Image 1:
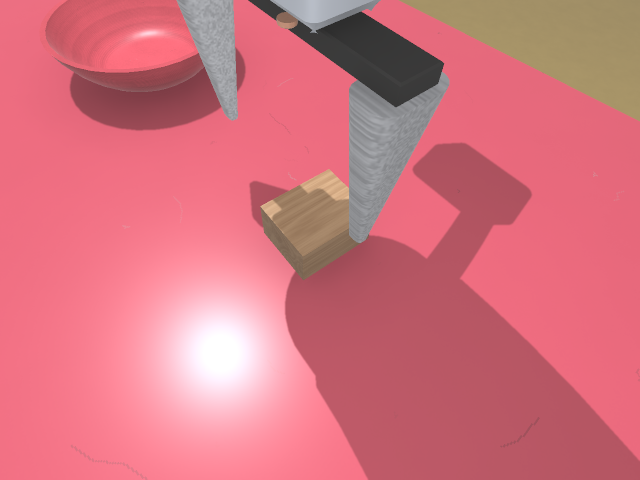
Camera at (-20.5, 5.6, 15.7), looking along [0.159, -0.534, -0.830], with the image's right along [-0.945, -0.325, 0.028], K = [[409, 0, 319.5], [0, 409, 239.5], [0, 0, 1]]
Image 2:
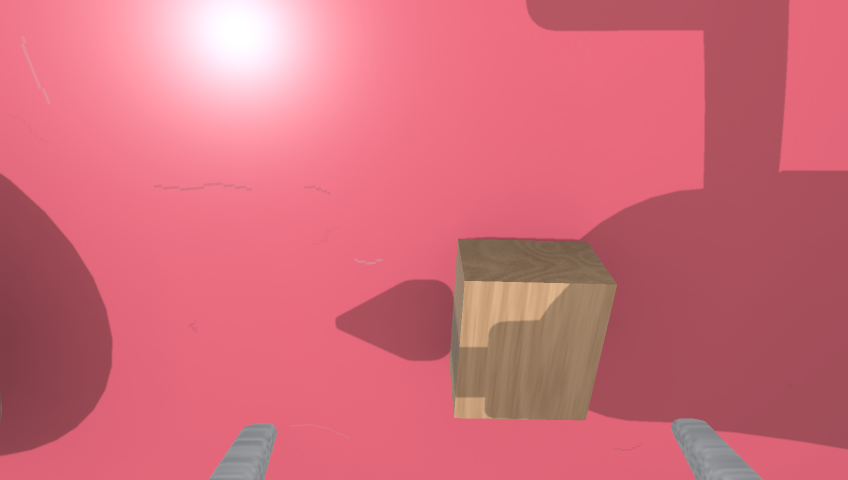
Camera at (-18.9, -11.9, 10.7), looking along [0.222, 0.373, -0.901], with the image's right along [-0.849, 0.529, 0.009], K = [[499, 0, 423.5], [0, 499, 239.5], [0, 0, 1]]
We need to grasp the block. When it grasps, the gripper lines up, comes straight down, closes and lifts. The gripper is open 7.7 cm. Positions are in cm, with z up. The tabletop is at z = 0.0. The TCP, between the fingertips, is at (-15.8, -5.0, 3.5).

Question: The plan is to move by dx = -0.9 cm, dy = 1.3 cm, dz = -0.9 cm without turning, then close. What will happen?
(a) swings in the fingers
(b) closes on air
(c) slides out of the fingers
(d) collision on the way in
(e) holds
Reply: b

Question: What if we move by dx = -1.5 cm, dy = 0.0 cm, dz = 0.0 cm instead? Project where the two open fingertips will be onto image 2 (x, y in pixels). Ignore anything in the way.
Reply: (339, 398) and (748, 393)
